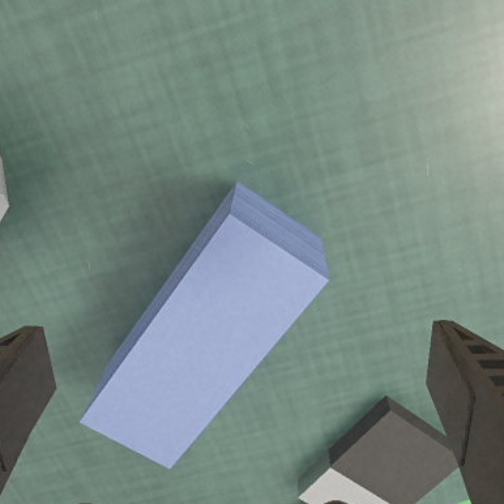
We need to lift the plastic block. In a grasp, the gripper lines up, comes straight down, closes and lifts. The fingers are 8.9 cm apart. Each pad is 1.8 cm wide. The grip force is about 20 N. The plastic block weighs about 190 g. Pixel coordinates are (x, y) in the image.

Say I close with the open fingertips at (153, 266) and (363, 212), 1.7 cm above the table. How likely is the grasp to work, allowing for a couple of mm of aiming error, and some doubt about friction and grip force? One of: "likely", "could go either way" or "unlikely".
unlikely
